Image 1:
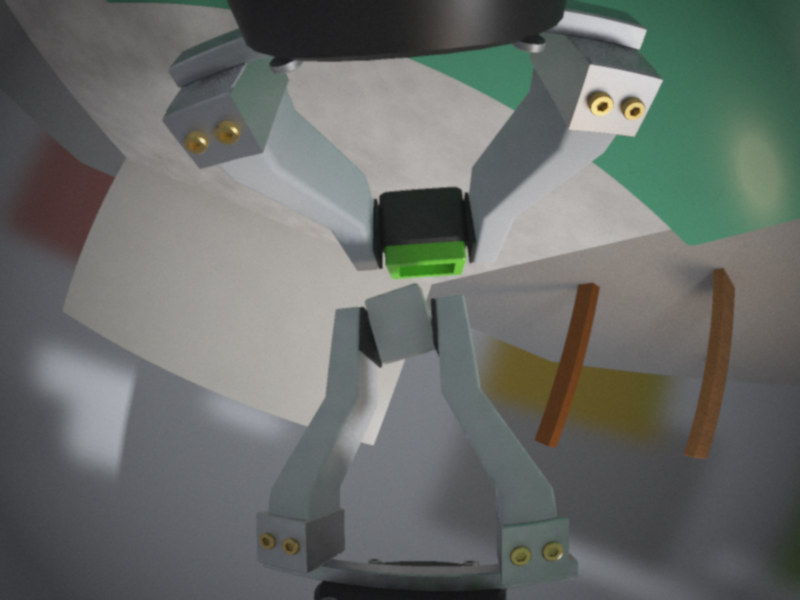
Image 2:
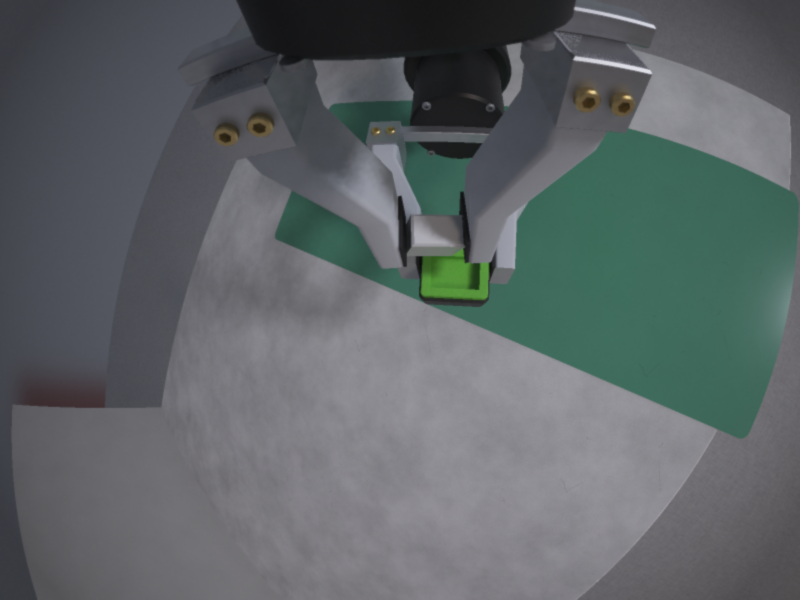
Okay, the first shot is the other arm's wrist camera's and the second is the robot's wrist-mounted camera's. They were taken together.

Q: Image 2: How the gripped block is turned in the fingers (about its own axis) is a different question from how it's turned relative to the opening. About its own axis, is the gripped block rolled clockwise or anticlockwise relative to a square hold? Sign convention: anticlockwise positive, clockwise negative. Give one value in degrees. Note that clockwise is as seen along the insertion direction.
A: -2
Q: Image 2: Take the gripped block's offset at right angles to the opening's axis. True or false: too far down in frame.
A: False
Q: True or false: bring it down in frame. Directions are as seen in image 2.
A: True
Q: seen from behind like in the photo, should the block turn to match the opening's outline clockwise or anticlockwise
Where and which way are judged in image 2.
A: clockwise
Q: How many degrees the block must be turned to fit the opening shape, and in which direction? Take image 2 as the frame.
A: 5° clockwise
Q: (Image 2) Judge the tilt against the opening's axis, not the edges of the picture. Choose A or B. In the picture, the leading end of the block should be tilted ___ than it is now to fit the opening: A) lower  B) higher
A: A
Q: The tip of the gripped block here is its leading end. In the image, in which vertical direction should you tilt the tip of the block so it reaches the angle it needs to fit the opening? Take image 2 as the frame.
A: Down
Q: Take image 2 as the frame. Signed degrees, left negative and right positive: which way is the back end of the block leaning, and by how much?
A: +14°
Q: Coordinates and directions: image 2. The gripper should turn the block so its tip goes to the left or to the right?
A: So the tip goes to the right.
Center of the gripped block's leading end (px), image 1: [393, 292]
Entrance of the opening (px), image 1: [426, 270]
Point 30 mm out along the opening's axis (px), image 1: [431, 351]
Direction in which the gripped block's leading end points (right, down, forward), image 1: [-0.29, -0.94, 0.17]
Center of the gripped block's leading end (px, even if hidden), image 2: [427, 242]
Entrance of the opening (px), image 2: [455, 272]
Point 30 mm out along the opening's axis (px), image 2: [456, 256]
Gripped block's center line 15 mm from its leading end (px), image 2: [434, 234]
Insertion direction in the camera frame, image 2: [0.15, 0.11, 0.98]
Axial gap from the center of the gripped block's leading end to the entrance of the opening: 9.9 mm
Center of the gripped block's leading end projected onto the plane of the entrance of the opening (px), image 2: [429, 248]
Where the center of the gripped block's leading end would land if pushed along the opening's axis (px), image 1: [392, 264]
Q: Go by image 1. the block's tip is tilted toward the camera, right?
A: yes
